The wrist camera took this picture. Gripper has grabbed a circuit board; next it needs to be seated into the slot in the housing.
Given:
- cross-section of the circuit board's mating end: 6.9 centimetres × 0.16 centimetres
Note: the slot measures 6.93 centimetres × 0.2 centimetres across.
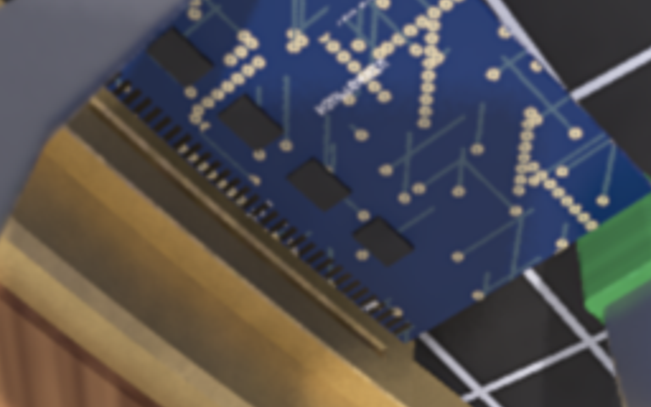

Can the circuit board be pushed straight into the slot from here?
Yes. It's lined up and straight, so push it straight in.
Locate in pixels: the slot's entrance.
(233, 227)
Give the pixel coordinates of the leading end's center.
(253, 215)
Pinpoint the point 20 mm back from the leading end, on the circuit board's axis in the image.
(348, 147)
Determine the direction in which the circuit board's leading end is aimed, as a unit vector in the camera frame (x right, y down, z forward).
[-0.78, 0.56, 0.30]
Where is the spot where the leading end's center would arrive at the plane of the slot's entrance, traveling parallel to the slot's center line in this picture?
(234, 228)
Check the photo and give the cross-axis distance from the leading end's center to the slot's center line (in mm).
0.2
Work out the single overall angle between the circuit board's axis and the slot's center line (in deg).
0
